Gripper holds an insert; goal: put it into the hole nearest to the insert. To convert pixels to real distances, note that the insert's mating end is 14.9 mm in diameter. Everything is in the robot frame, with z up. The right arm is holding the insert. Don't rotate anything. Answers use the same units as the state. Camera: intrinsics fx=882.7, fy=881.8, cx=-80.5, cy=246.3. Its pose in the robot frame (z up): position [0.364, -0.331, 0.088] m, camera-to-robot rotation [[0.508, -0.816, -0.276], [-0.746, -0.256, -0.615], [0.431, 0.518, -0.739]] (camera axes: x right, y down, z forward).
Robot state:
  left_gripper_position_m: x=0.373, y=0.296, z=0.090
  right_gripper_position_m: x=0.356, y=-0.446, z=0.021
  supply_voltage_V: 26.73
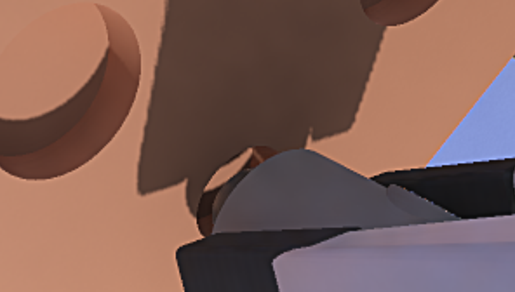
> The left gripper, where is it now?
x=0.373, y=0.296, z=0.090
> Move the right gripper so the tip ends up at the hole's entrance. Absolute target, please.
x=0.357, y=-0.446, z=0.020
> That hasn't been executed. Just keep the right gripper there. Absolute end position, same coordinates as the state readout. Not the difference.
x=0.356, y=-0.446, z=0.021
